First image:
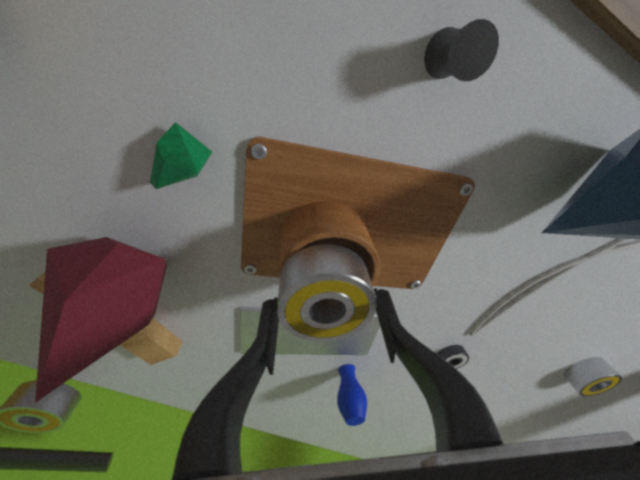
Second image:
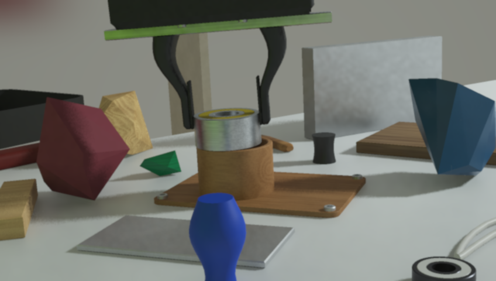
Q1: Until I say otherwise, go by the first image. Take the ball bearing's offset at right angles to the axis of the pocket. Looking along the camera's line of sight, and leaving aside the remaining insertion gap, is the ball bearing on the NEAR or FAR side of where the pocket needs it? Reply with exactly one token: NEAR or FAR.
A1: FAR

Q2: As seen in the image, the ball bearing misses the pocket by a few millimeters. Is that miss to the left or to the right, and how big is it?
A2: To the left, 3.3 mm
